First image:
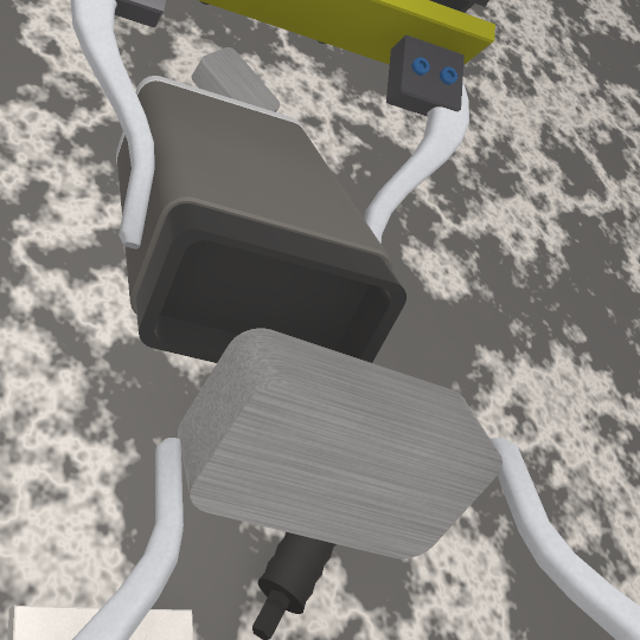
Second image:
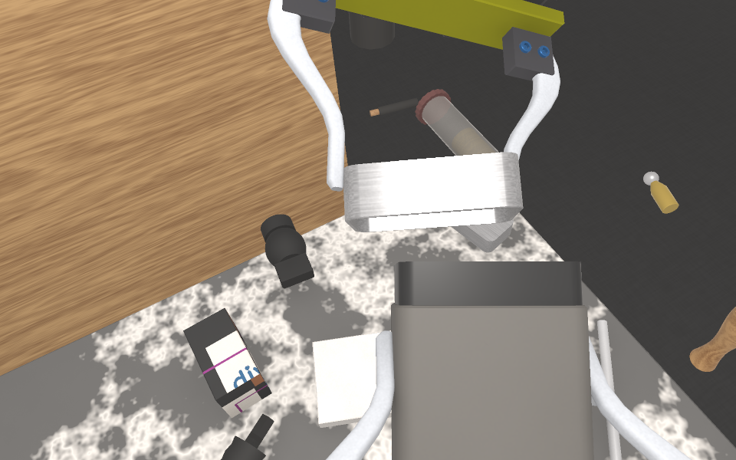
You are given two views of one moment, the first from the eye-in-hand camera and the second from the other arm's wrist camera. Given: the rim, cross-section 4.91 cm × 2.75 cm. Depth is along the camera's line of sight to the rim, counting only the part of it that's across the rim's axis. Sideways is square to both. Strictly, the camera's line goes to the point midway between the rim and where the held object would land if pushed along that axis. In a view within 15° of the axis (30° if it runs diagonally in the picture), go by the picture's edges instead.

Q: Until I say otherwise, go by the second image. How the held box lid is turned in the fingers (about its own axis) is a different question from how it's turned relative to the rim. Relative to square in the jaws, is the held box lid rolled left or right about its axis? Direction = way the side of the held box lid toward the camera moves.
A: Left

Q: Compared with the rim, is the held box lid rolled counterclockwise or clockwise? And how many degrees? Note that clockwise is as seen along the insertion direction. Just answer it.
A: Clockwise, 6°

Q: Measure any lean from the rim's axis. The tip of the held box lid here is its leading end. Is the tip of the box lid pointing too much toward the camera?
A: Yes

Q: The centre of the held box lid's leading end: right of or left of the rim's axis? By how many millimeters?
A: Left, 14 mm

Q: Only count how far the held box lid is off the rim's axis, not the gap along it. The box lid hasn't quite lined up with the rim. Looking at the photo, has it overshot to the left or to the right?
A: It has overshot to the left.

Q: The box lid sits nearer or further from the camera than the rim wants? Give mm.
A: Further, 10 mm.

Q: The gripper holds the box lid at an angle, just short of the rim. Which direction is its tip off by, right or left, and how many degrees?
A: Right, 3 degrees

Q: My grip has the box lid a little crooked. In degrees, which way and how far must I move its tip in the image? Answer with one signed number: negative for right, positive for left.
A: 3°
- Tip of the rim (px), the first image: (272, 316)
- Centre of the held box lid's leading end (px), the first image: (323, 419)
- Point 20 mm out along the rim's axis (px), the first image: (295, 376)
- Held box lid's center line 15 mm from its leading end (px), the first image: (346, 476)
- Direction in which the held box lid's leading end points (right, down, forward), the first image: [-0.11, -0.54, 0.83]
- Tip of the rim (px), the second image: (481, 263)
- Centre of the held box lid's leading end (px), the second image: (432, 221)
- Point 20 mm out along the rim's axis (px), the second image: (479, 195)
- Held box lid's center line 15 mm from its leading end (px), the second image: (429, 174)
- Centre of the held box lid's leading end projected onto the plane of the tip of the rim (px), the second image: (432, 265)
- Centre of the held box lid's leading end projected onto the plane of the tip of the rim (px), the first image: (306, 376)

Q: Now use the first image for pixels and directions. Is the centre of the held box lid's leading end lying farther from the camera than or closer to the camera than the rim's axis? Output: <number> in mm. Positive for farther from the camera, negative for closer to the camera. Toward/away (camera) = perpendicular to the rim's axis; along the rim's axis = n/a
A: 17

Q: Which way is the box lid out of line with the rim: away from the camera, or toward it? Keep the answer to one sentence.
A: It is out of line away from the camera.
